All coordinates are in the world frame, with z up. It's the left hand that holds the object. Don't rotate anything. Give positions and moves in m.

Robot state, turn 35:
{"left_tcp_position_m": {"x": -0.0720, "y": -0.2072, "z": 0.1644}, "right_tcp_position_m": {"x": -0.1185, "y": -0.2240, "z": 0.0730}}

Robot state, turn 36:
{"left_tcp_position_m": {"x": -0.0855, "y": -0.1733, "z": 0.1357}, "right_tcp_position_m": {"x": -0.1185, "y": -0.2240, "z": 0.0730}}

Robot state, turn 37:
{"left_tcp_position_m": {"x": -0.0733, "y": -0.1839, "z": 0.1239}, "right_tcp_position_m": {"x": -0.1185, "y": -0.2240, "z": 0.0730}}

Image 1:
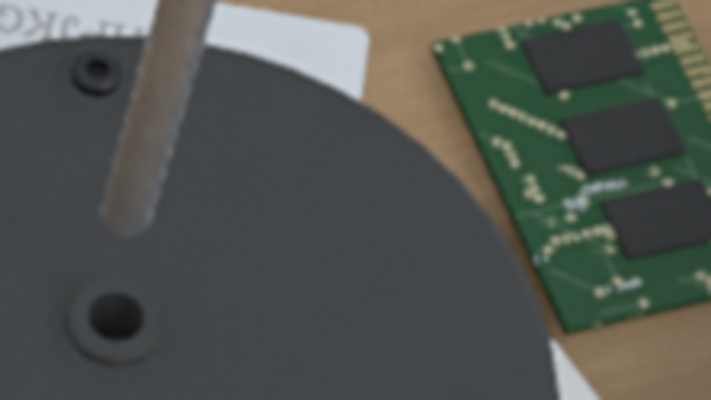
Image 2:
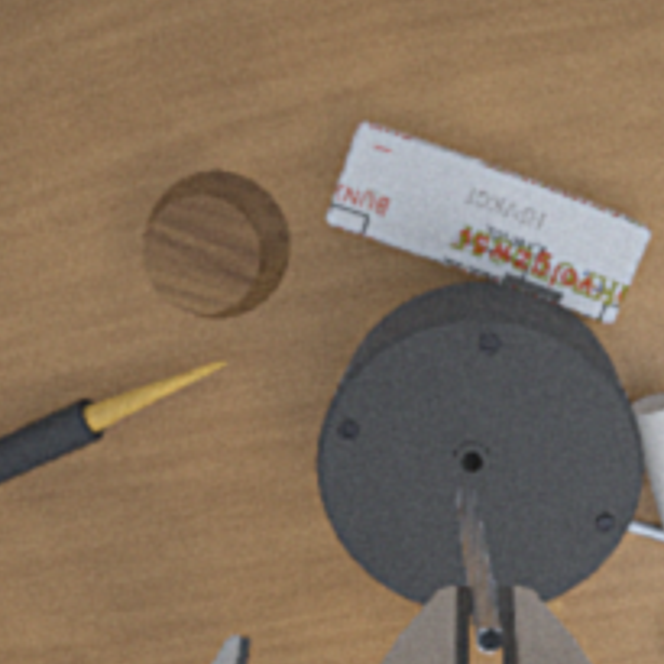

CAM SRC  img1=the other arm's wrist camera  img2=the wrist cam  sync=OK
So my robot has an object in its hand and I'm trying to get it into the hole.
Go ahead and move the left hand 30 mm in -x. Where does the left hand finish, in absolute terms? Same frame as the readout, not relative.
{"x": -0.1033, "y": -0.1839, "z": 0.1239}
